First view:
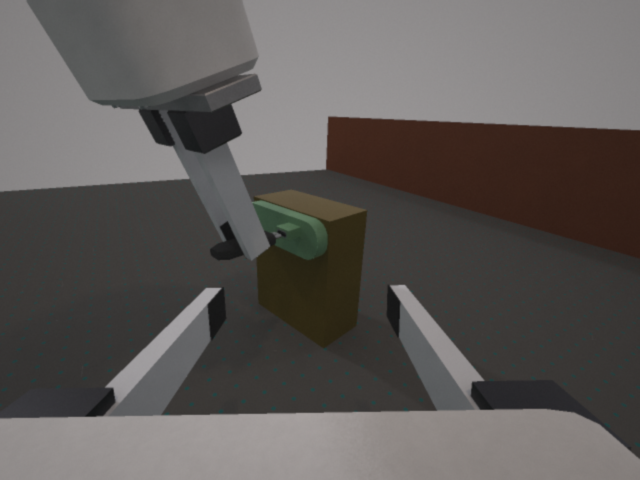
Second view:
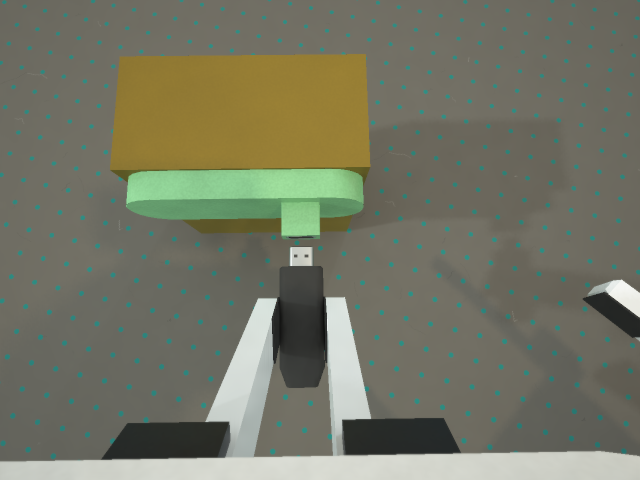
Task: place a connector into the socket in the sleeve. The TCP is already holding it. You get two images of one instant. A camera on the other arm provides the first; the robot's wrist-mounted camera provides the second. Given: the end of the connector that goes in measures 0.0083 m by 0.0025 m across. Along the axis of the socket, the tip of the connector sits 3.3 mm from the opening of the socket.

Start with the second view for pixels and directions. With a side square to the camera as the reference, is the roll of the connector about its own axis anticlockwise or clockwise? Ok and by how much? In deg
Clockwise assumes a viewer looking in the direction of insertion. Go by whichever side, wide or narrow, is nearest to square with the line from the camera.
anticlockwise, 2°

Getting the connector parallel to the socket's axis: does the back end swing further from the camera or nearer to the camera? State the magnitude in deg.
nearer, 1°

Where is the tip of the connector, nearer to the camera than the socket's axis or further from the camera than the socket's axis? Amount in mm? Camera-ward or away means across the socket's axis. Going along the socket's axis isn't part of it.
0.0 mm

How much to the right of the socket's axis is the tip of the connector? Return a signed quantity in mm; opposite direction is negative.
0.0

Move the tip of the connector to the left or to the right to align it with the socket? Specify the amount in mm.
0.0 mm

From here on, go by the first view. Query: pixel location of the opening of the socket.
[281, 233]

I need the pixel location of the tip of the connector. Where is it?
[277, 234]

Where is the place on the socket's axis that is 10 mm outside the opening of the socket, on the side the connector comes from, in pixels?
[269, 237]

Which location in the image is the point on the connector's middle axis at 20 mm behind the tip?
[252, 242]

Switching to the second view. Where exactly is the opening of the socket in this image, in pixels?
[301, 237]

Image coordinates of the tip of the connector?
[301, 246]

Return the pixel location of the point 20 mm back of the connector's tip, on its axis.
[301, 305]

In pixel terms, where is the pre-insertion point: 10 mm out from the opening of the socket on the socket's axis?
[301, 266]

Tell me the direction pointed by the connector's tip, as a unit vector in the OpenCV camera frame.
[-0.02, -0.98, 0.17]

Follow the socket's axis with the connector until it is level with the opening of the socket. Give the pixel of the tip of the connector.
[301, 237]

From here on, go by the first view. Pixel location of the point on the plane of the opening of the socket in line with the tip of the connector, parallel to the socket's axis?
[281, 233]
